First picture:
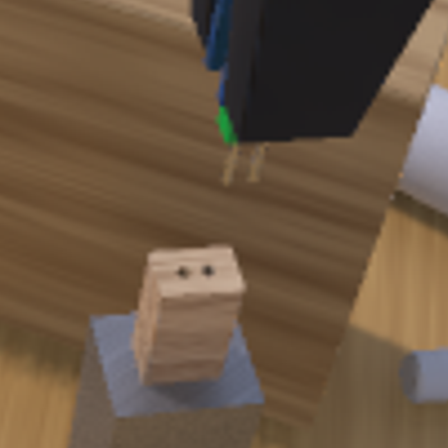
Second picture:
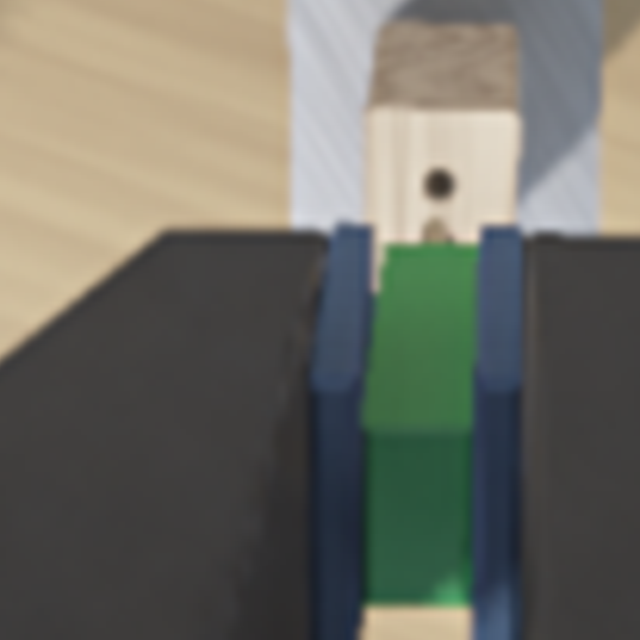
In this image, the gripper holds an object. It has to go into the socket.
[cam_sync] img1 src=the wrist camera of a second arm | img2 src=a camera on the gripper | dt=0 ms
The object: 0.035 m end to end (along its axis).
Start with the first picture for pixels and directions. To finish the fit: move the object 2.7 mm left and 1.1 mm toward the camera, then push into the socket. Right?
Yes. It's already straight, so go ahead.
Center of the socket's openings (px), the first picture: [196, 271]
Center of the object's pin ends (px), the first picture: [239, 180]
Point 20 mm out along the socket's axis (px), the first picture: [220, 172]
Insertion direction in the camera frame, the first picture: [-0.06, 0.65, 0.75]
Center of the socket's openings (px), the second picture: [439, 216]
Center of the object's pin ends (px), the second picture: [434, 264]
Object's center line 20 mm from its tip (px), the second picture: [425, 397]
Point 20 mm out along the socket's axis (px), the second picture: [431, 330]
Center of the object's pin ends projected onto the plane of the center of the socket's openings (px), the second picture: [440, 165]
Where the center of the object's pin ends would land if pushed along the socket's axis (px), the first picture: [216, 269]
